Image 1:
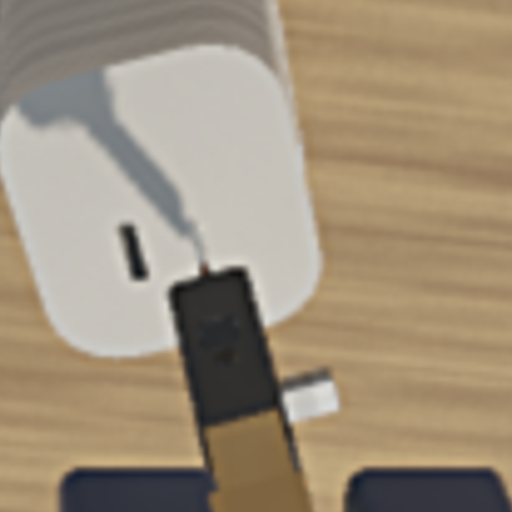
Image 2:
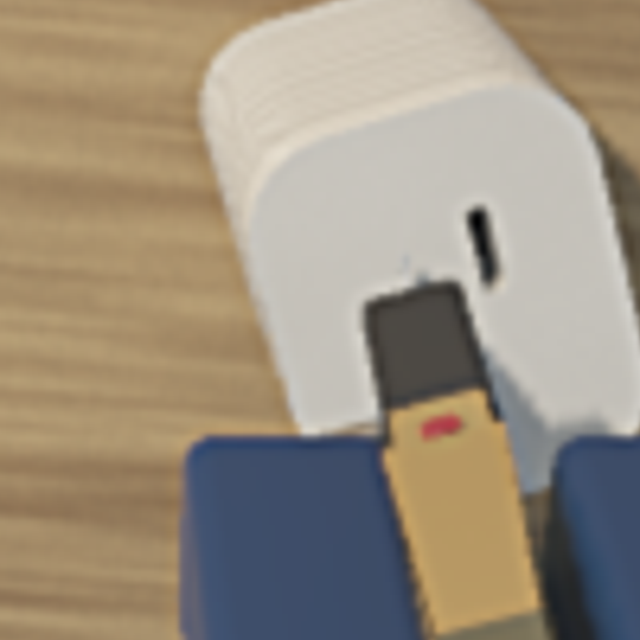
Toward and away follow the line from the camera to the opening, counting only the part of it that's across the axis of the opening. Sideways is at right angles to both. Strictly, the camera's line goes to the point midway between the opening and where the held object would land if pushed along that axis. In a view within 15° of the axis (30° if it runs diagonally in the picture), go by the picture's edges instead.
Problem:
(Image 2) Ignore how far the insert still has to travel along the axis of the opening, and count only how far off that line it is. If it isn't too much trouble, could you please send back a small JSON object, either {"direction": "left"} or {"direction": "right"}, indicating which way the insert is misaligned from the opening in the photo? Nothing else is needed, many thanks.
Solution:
{"direction": "left"}
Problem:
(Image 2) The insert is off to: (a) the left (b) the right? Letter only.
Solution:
a
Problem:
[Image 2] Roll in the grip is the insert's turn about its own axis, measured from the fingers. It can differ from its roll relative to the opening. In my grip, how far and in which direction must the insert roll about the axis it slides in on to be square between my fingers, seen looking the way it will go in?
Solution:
17.1° clockwise
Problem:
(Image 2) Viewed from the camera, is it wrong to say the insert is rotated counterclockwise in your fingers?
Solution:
No
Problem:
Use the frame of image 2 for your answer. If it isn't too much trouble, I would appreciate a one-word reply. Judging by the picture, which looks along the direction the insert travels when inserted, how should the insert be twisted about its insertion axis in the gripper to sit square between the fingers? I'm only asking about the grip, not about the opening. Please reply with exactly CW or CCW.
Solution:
CW
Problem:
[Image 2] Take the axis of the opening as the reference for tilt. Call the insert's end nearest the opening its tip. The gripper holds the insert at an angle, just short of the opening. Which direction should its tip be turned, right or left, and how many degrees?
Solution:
Left, 5.2 degrees
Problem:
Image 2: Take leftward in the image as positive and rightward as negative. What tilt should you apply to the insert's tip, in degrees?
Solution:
5.2°
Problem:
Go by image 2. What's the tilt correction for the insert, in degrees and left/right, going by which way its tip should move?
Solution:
5.2° left
